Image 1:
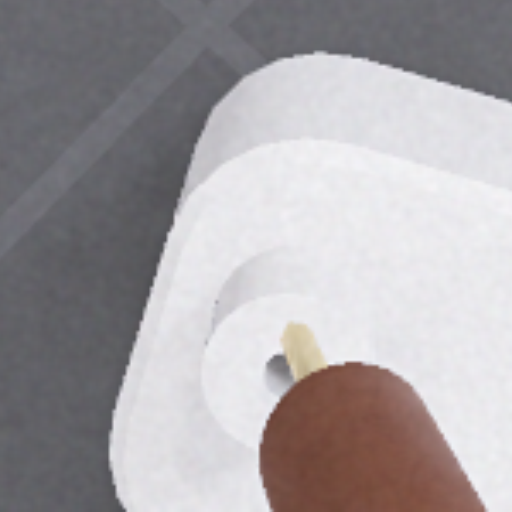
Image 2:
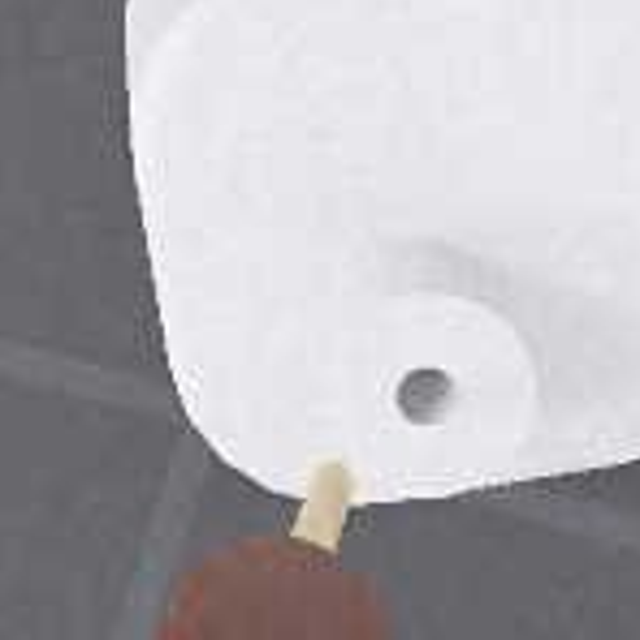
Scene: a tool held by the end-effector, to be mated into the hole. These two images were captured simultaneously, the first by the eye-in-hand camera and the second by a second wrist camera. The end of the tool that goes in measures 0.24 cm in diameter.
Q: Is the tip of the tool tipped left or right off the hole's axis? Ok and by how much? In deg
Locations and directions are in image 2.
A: 11° right
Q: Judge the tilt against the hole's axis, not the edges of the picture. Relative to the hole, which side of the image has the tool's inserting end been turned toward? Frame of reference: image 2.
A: Right
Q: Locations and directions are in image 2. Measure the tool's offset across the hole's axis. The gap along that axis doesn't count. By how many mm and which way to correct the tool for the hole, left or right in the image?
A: 5.8 mm right
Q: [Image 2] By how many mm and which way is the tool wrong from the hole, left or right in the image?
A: 5.8 mm left
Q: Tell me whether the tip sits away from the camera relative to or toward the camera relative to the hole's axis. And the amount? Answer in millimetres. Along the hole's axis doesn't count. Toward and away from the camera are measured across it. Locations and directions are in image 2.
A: 0.8 mm away
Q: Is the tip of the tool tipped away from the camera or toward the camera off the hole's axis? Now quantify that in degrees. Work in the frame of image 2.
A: 10° away
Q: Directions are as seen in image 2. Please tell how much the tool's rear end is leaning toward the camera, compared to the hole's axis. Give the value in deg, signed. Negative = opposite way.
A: 10
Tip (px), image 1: (290, 323)
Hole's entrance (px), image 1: (287, 375)
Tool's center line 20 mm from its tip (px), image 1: (334, 422)
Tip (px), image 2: (340, 460)
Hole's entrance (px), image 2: (426, 396)
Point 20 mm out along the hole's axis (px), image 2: (480, 575)
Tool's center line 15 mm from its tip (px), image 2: (306, 563)
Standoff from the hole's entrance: 3.5 mm
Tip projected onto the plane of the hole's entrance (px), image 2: (334, 432)
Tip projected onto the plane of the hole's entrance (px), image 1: (293, 301)
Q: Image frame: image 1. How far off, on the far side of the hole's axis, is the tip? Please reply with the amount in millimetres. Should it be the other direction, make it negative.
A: -5.8
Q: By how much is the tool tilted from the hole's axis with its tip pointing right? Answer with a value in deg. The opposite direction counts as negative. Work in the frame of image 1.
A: -11
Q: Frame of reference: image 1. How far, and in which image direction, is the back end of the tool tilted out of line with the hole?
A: 11° to the right
